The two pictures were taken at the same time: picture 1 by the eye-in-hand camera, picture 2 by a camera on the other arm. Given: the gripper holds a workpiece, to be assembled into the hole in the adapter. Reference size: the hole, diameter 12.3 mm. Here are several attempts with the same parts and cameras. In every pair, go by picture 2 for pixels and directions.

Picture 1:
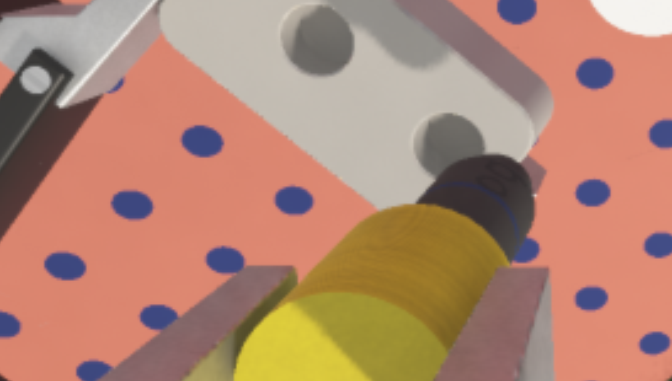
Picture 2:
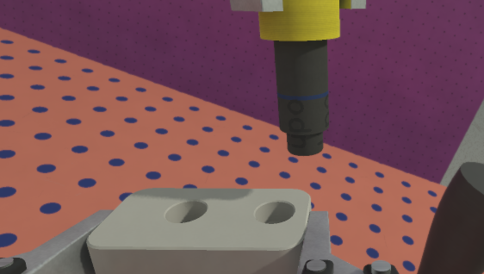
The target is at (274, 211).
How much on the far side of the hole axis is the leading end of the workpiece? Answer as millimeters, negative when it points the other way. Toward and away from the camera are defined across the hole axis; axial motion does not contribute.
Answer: +7.4
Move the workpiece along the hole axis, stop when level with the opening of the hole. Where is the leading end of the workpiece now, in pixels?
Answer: (307, 196)

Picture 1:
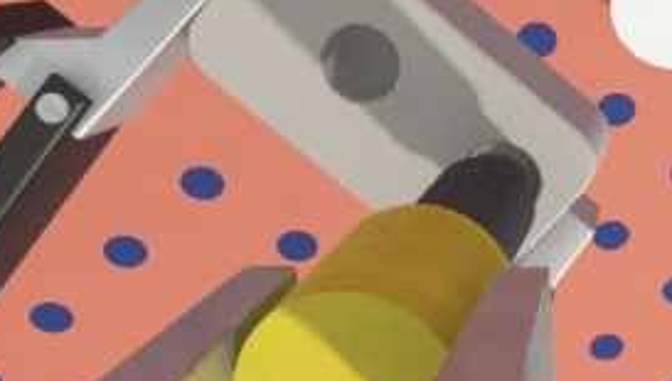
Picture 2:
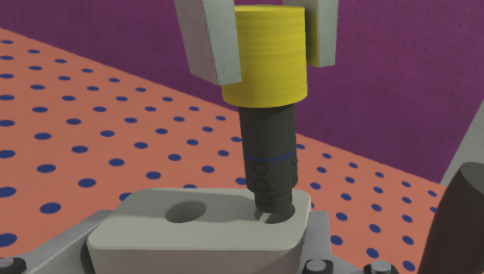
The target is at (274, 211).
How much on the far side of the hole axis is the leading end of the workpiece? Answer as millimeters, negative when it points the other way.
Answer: 0.0
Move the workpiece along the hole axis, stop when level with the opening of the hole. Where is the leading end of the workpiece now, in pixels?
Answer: (274, 211)

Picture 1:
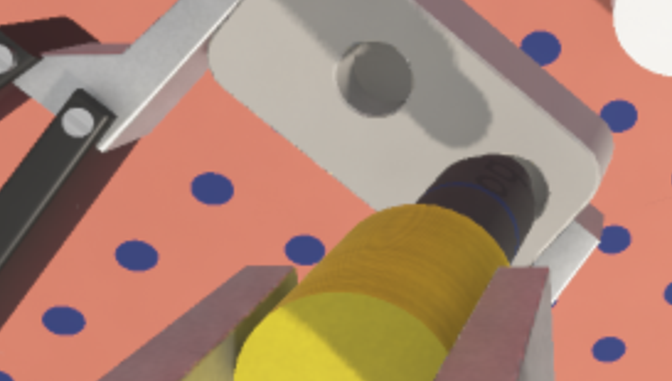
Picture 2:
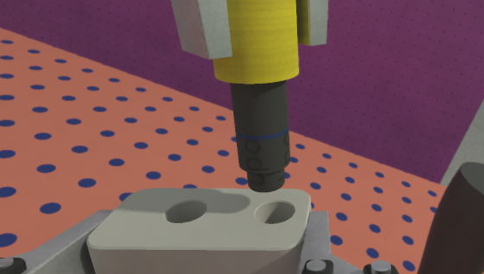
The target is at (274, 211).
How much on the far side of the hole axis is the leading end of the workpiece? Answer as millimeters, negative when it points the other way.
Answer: +3.5
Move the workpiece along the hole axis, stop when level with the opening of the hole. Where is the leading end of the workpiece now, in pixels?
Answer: (268, 206)

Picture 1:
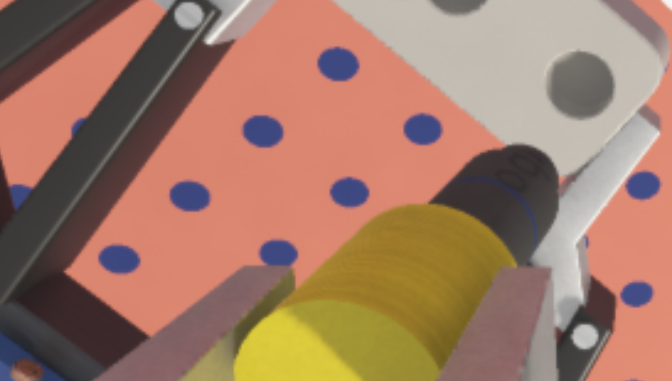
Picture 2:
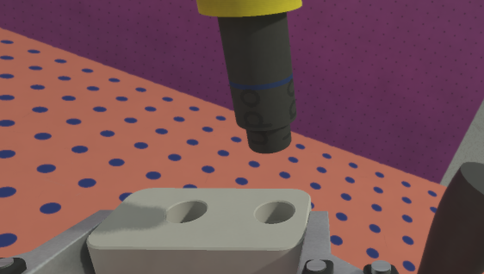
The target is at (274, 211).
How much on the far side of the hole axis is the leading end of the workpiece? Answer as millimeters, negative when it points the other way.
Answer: -8.4
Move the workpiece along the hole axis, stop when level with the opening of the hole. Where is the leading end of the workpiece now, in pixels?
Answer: (276, 227)
